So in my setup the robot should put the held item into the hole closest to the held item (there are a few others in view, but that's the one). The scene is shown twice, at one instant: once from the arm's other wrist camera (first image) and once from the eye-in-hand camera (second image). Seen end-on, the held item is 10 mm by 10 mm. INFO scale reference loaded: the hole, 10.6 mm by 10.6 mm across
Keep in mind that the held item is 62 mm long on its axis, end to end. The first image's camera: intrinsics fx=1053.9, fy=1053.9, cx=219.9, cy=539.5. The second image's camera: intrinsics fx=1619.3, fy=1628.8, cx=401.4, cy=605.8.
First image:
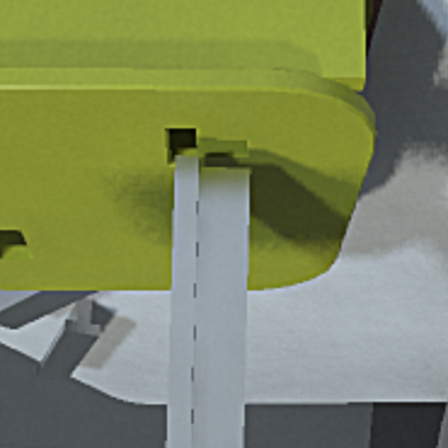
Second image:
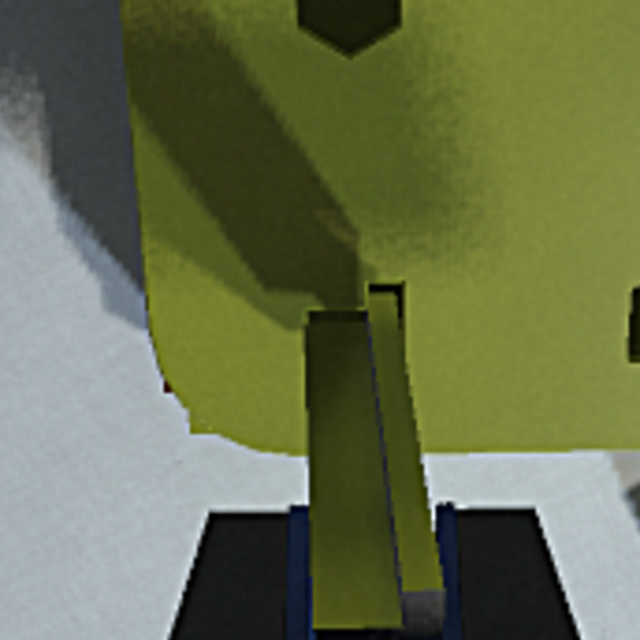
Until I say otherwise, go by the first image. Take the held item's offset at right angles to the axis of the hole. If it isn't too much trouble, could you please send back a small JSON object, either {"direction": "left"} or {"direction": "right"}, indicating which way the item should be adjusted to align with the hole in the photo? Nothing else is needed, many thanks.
{"direction": "left"}
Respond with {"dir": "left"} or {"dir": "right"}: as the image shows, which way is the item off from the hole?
{"dir": "right"}
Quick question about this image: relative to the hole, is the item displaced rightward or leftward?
It's displaced rightward.
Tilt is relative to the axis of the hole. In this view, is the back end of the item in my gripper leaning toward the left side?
Yes
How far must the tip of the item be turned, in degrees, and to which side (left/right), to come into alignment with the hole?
1.8 degrees, left
